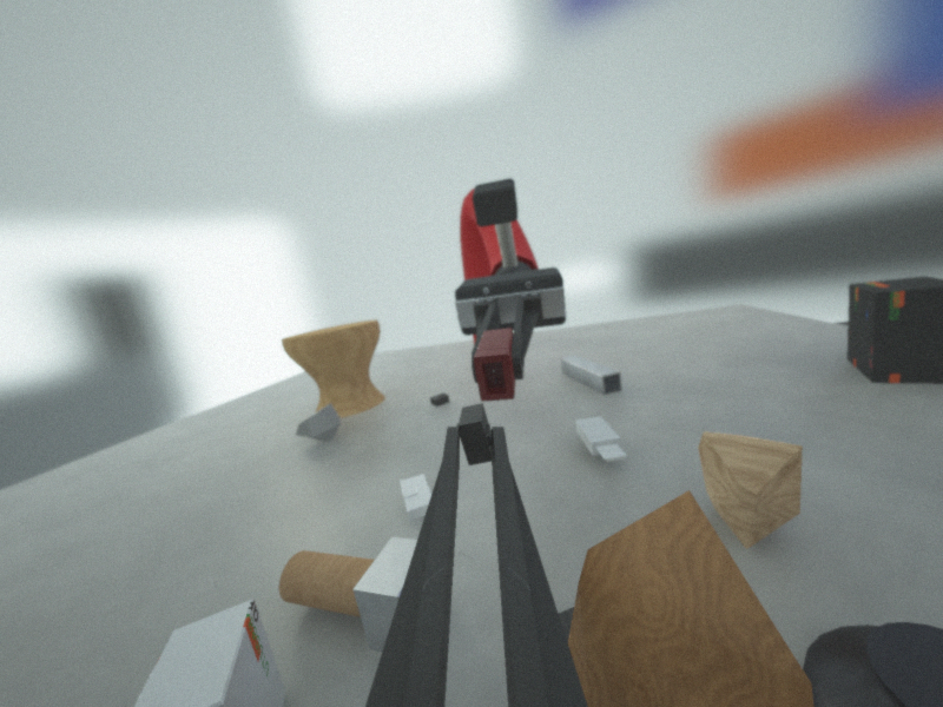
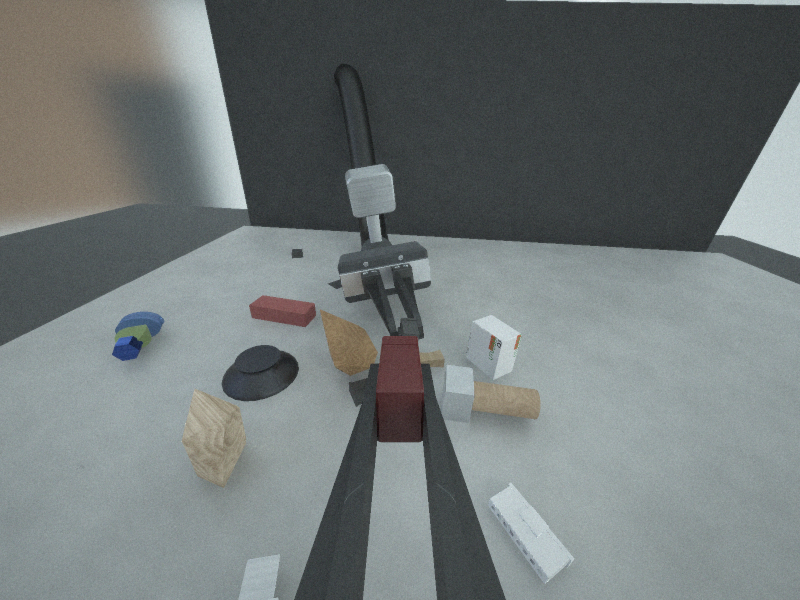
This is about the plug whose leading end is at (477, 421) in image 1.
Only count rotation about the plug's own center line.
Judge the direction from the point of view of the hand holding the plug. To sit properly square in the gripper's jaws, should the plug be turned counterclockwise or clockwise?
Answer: clockwise

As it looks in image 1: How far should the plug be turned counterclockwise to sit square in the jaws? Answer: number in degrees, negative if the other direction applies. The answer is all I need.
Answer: -15

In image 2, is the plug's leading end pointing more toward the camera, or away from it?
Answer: toward
